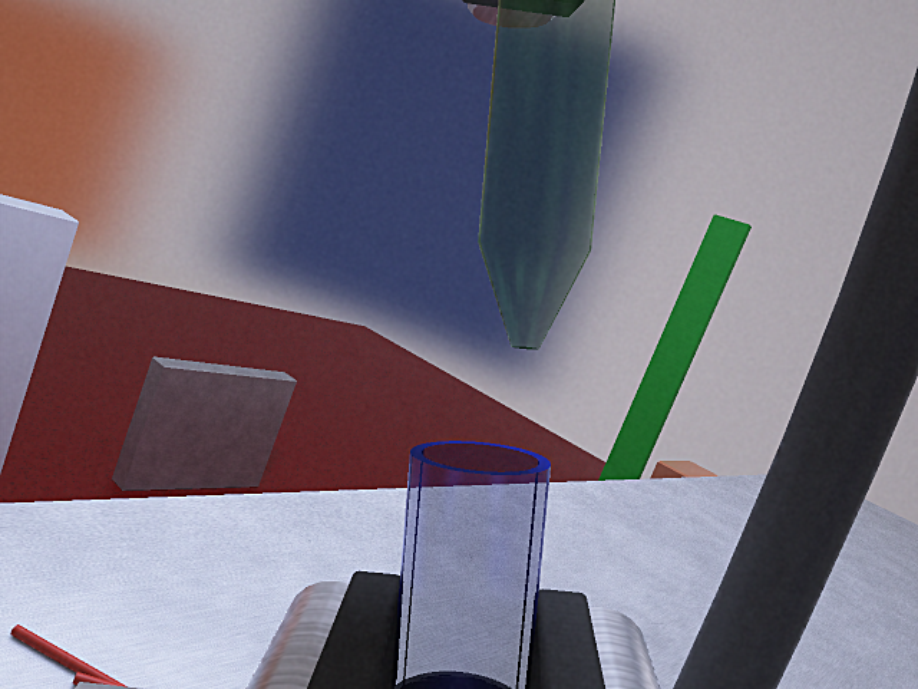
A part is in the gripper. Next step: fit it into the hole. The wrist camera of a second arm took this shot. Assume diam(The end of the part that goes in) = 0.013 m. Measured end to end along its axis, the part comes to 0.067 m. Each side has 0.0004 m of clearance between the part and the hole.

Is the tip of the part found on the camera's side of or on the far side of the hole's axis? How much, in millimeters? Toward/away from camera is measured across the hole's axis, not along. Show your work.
Leading end at (524, 347), hole at (480, 456)
Gap along the axis ≈ 13.0 mm
Pushed straight in, it lands at (514, 457)
Its miss has a component of 2.2 px away from the camera
Scale that way ≈ 1.9 px/mm
Offset = 2.2 / 1.9 = 1.2 mm
Final answer: 1.2 mm to the far side
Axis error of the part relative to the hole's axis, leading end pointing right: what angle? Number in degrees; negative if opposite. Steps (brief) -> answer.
Leading end at (524, 347)
30 mm back along its center line: (549, 83)
If it were straight, that would be at (549, 83)
The difference has a component of 0.0 px right
At about 8.9 px/mm, that's 0.0 / 8.9 = 0.0 mm
Its back end leans asin(0.0 / 30) = 0° that way
Final answer: 0
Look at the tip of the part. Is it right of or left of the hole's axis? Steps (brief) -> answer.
Leading end at (524, 347), hole at (480, 456)
Gap along the axis ≈ 13.0 mm
Pushed straight in, it lands at (514, 457)
Its miss has a component of 34.4 px right
Scale that way ≈ 8.58 px/mm
Offset = 34.4 / 8.58 = 4.0 mm
Final answer: Right
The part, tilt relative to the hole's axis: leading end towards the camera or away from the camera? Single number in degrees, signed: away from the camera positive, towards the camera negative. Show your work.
If it were straight, the part would be seen about 86° from end-on
It's seen about 86° from end-on
Its back end leans 86 - 86 = 0°
Final answer: 0
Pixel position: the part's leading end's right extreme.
(538, 349)
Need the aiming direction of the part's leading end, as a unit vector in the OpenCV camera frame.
[-0.08, 0.99, 0.08]
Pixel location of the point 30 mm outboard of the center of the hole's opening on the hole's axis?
(503, 195)
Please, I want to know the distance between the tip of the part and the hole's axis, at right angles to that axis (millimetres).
4.2
